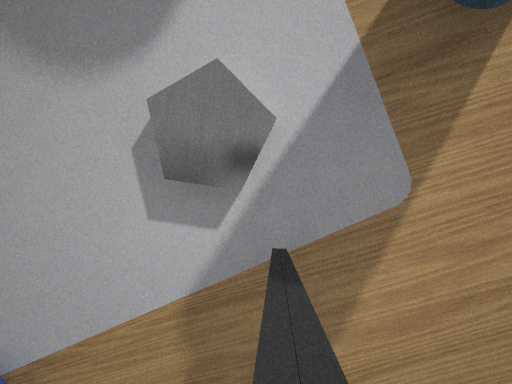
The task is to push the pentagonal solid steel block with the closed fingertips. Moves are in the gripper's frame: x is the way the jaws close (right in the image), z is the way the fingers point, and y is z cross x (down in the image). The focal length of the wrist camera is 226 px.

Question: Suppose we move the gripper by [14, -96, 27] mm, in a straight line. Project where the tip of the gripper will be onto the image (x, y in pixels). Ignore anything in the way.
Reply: [310, 61]

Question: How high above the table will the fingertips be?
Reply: 8 mm

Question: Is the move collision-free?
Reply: Yes

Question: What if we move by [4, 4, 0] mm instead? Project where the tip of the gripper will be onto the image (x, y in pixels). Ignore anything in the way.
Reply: [285, 263]

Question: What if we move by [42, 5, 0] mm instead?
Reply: [355, 265]
